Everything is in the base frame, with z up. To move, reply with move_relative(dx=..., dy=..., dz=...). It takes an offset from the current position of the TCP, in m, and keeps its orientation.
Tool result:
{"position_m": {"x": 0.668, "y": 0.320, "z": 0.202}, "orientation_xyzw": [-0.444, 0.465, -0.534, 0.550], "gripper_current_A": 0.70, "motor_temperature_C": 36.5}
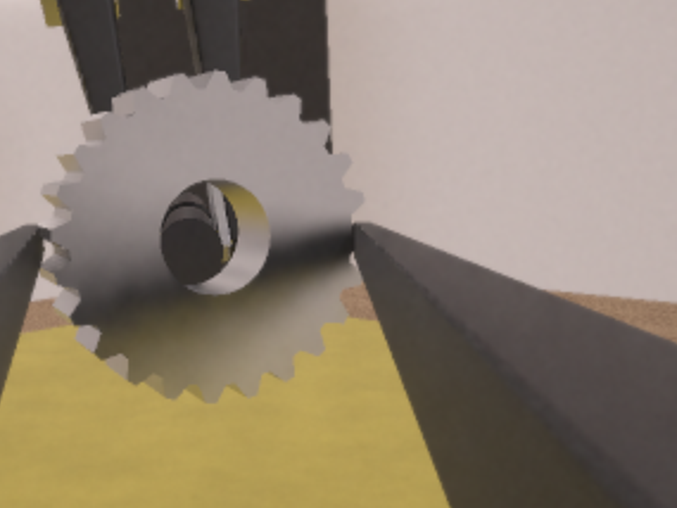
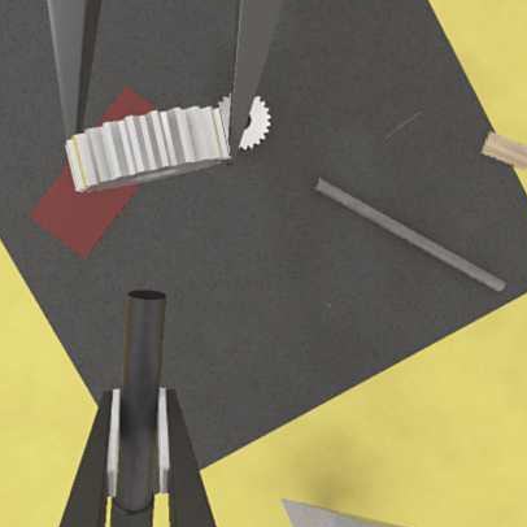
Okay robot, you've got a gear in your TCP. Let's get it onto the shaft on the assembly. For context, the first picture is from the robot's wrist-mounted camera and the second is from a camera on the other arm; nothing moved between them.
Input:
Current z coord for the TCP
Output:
0.202
